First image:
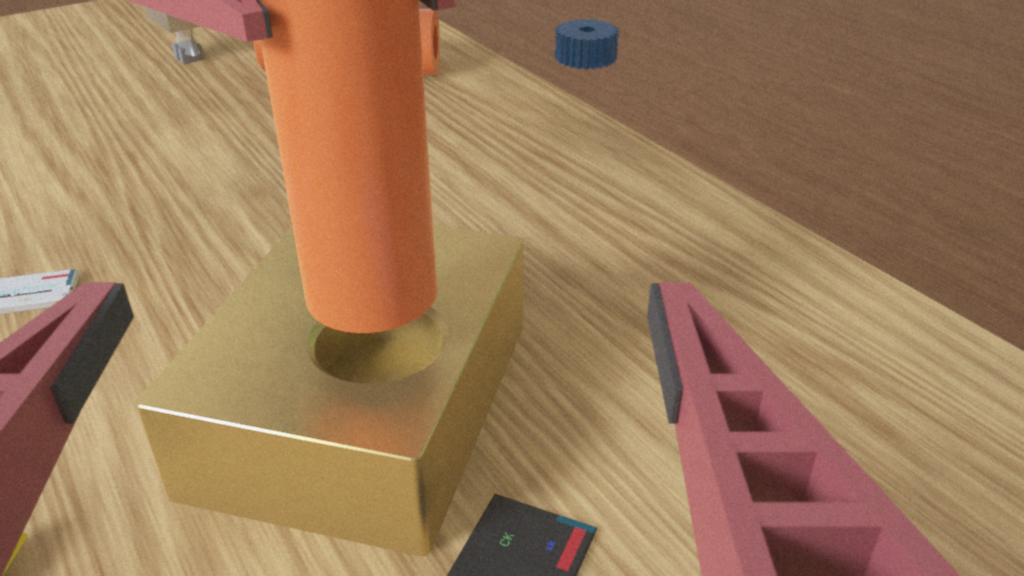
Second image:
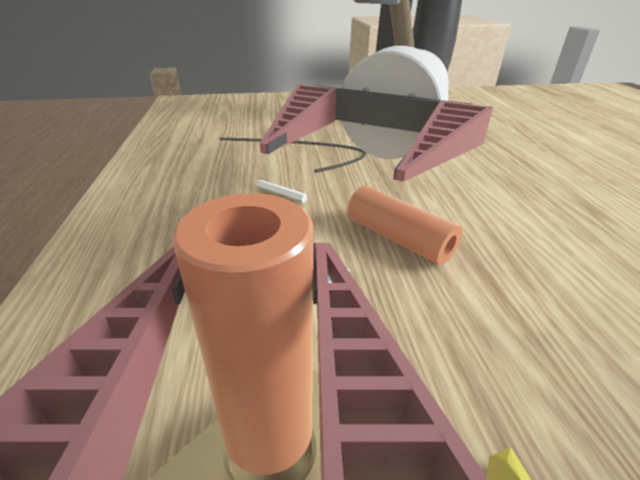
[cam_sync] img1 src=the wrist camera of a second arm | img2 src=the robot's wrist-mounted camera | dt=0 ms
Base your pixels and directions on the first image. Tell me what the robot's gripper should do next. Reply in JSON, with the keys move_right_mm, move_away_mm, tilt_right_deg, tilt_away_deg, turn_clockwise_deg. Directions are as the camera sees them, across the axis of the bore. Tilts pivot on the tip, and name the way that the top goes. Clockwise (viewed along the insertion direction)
{"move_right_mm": 0.1, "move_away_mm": -0.1, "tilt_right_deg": 0, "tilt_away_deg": 0, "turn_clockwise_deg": 0}
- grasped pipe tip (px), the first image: [372, 292]
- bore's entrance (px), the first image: [377, 336]
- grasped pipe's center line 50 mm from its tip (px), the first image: [353, 134]
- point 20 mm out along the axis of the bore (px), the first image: [371, 282]
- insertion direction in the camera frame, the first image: [0.01, 0.81, 0.58]
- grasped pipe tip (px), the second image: [267, 427]
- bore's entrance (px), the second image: [270, 446]
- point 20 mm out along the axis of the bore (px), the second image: [267, 422]
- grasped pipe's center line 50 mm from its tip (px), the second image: [258, 352]
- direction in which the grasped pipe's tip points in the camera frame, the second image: [0.00, 0.81, 0.59]
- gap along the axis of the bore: 16 mm
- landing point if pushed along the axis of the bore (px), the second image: [270, 447]
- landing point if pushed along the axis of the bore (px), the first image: [377, 336]
